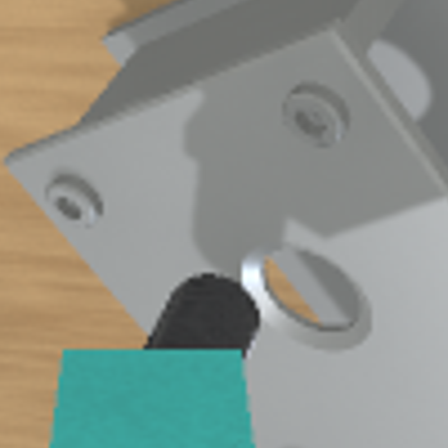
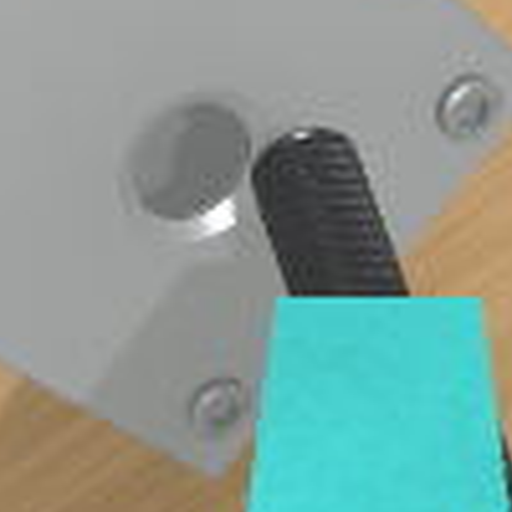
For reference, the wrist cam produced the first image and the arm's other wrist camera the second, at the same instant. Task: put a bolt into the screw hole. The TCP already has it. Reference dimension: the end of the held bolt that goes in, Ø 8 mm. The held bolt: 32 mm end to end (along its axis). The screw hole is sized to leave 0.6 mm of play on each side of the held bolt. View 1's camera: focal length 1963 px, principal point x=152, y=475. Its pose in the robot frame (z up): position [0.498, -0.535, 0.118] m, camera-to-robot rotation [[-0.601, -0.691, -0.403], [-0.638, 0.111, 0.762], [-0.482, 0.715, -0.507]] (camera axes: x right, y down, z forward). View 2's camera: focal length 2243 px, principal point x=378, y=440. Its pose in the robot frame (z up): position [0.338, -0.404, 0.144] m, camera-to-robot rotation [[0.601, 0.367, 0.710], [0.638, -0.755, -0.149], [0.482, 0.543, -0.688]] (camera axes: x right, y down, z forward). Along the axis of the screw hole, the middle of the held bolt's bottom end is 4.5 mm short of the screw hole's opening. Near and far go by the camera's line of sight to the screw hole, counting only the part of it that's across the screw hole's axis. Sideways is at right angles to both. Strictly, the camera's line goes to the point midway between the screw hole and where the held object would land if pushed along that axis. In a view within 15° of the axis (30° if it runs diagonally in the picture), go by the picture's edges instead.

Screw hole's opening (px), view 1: x=306, y=297
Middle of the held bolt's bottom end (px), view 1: x=215, y=312
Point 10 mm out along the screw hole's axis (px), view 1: x=250, y=381
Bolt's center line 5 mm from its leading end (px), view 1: x=200, y=345
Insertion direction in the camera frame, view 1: [0.48, -0.71, 0.51]
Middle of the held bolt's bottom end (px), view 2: x=302, y=165
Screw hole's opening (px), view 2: x=197, y=167
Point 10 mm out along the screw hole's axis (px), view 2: x=260, y=235
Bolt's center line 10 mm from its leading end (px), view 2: x=341, y=272
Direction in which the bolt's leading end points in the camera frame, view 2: [-0.28, -0.79, 0.55]
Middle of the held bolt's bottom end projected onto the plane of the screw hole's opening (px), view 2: x=274, y=136
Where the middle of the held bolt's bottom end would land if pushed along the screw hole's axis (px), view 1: x=240, y=277
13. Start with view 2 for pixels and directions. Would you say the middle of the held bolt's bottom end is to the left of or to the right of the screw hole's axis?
Right
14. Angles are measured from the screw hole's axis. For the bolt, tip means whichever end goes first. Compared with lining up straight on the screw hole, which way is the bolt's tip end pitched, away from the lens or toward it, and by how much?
Toward the lens, 7°
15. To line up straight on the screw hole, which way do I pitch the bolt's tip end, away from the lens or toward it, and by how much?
Away from the lens, 7°
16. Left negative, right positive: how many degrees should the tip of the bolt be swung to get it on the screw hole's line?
-19°
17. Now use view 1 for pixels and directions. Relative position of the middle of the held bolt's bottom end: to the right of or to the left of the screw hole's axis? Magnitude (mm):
Left, 5.5 mm
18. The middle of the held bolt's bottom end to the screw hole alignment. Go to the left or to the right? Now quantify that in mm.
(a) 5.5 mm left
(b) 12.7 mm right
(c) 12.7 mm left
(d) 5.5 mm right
d
